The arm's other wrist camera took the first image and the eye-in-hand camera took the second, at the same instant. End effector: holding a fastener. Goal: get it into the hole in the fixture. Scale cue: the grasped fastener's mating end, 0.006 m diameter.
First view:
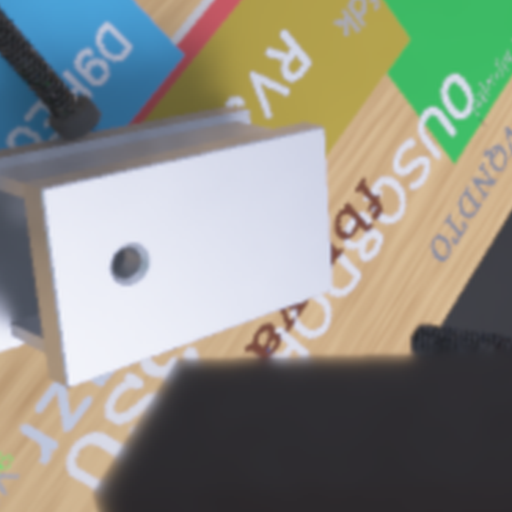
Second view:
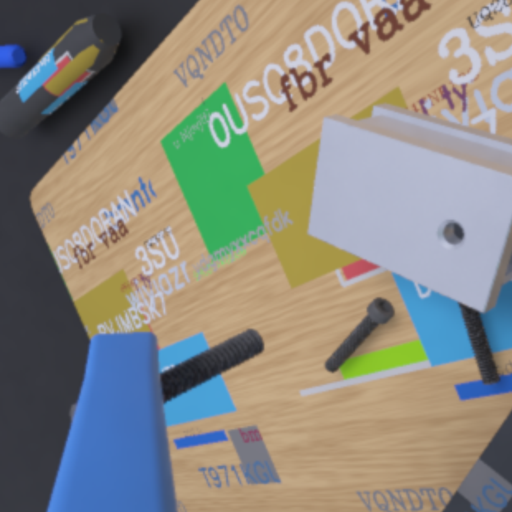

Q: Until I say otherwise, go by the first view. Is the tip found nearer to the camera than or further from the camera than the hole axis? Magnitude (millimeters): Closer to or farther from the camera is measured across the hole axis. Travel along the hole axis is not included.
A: nearer, 1.6 mm
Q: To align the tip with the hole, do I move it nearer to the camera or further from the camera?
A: further
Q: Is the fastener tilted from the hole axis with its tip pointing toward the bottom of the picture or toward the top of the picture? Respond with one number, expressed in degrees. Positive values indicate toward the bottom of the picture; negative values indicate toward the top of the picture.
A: 8
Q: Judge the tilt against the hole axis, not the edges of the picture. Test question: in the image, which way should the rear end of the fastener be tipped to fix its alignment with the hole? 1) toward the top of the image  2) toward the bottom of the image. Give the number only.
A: 2
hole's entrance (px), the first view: (130, 264)
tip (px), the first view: (421, 341)
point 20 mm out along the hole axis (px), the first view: (195, 288)
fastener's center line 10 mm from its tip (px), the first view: (473, 350)
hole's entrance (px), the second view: (451, 234)
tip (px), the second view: (255, 340)
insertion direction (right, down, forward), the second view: [0.72, -0.33, 0.61]
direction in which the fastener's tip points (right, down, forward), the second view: [0.78, -0.38, 0.50]
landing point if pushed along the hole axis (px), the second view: (444, 248)
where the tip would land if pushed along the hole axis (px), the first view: (132, 240)
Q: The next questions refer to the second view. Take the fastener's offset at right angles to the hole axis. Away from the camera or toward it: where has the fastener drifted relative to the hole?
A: Away from it
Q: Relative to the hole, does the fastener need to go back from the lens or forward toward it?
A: Forward toward the lens, 3.8 mm.
